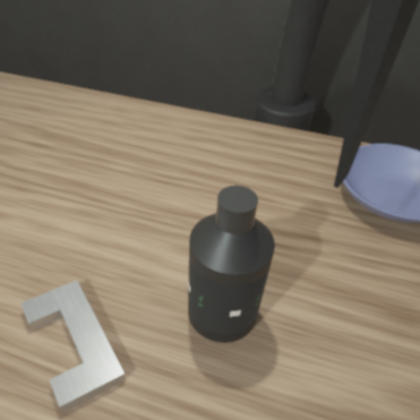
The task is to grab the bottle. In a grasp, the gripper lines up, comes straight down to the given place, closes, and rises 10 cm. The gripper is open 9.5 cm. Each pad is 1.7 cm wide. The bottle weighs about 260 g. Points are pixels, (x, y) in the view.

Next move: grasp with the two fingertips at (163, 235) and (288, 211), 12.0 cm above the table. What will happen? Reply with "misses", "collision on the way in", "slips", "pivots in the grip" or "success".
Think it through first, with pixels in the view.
Way in: clear.
The fingers overlap it by 2.1 cm from their tips.
Width at the pads: 2.8 cm
Once gripped, the pads press on it head-on.
Weight: about 260 g
Center of mass: (227, 274), 0.1 cm horizontally from the middle of where it's gripped
The pads can hold that.
Answer: success
